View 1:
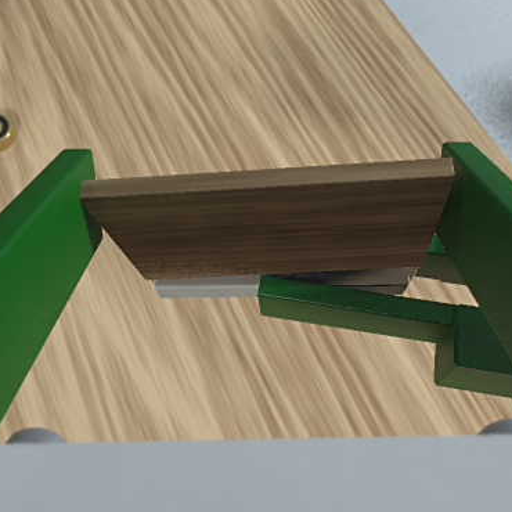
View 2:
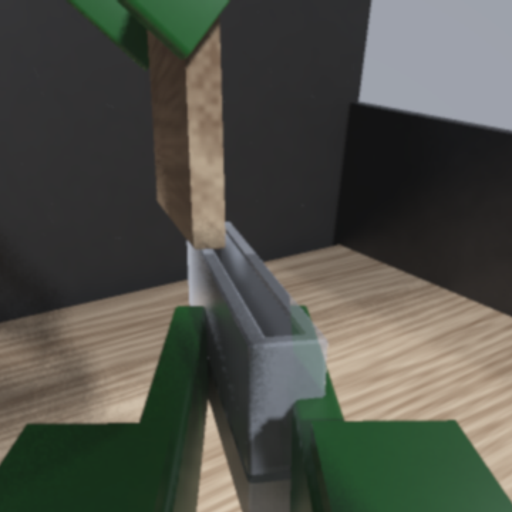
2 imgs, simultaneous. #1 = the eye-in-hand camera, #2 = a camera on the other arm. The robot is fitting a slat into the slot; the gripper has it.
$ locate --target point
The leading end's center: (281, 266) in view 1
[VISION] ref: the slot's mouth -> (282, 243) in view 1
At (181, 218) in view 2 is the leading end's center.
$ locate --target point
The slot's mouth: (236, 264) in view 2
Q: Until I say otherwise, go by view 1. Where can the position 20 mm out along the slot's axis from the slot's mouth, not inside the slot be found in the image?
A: (283, 210)
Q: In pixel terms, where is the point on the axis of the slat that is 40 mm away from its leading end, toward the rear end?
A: (265, 191)
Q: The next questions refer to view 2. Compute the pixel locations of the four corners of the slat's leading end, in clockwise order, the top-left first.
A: (157, 202), (175, 201), (225, 248), (193, 250)
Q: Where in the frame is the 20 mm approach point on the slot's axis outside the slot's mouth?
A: (236, 148)
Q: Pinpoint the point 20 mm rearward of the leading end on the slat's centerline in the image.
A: (175, 93)
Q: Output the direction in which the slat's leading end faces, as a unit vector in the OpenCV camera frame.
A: [0.02, 0.95, 0.31]
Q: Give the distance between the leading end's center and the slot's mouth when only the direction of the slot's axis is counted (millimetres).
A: 8.5 mm
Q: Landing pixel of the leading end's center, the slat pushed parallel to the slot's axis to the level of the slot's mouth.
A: (183, 266)
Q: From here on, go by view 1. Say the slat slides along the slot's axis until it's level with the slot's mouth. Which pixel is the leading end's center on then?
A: (281, 277)
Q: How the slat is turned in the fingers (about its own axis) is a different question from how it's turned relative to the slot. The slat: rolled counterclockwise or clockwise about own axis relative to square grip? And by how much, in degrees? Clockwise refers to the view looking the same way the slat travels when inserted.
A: 0 degrees
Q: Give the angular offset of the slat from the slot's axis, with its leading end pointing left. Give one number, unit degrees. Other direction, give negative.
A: -5
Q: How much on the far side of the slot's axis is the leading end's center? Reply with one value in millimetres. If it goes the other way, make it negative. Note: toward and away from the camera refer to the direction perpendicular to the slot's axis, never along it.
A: -9.6
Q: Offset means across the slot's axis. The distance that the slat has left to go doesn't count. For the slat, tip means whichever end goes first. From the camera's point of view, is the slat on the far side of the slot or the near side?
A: The near side
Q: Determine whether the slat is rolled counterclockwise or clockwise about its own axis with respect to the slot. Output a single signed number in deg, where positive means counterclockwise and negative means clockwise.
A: 0
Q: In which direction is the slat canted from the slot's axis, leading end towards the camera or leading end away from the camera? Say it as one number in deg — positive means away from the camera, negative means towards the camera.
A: 0
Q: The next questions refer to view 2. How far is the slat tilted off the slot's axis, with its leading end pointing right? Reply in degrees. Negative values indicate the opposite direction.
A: 1
